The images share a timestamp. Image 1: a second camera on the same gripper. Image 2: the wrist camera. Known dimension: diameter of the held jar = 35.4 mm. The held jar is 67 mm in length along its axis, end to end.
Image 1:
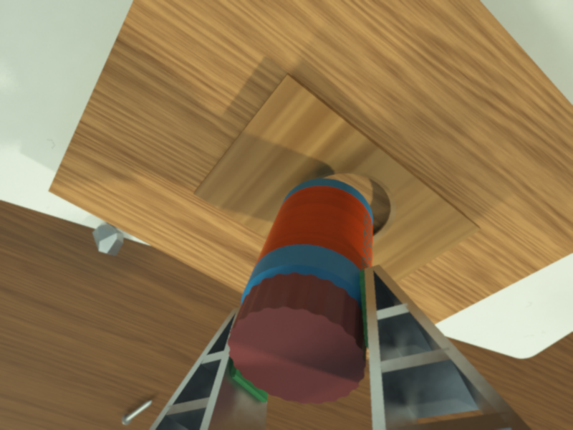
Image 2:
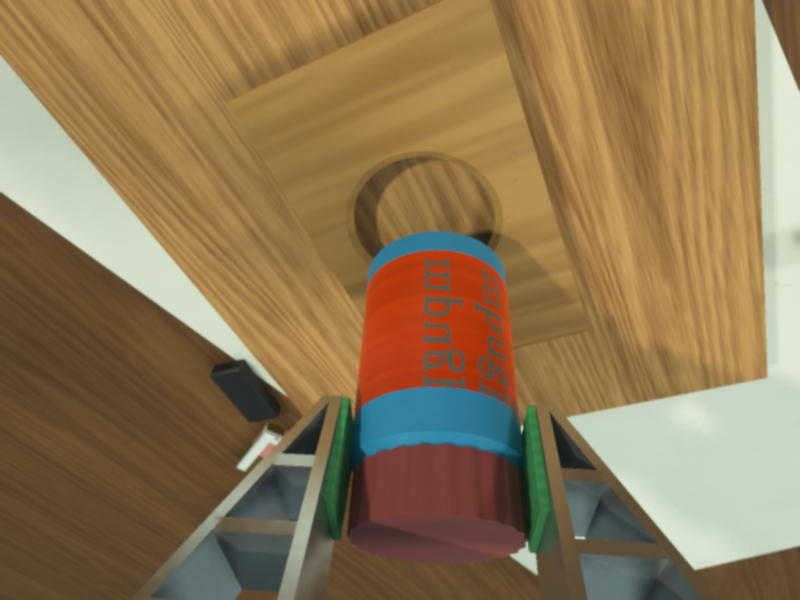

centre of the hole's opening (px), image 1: (343,213)
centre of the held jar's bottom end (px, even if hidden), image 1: (326,217)
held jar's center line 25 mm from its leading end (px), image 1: (317,256)
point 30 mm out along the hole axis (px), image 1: (346,267)
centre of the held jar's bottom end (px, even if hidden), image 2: (436,274)
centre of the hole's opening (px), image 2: (423,224)
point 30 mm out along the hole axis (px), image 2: (417,295)
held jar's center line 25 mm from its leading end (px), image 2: (436,354)
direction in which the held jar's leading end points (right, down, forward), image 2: [0.04, -0.78, 0.62]
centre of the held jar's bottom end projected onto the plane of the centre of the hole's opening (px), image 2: (436,252)
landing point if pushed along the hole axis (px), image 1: (325,201)

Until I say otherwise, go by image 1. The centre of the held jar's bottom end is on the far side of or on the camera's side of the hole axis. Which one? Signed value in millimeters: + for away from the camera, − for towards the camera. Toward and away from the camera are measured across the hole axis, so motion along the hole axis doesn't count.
-6.5

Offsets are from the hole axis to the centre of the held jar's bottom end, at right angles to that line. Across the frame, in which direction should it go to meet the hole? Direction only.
right

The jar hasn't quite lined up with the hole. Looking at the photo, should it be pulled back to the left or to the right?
It should be pulled back to the right.

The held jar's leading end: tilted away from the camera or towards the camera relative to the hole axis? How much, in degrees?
10° away

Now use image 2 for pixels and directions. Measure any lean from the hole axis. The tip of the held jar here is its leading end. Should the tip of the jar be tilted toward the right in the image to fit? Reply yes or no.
yes

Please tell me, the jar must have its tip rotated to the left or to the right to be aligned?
To the right.

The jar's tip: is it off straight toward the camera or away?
Toward, by 11°.

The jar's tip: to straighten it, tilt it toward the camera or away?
Away, by 11°.
